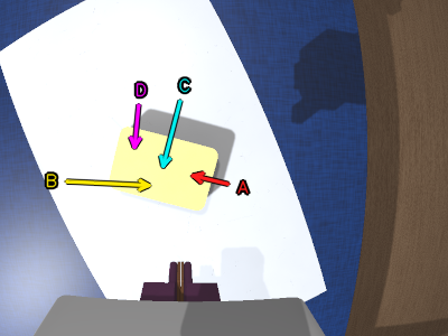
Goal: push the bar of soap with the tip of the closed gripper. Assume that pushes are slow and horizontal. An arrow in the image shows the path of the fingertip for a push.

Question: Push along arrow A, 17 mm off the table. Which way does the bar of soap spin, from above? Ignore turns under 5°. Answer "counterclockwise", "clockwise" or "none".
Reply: none
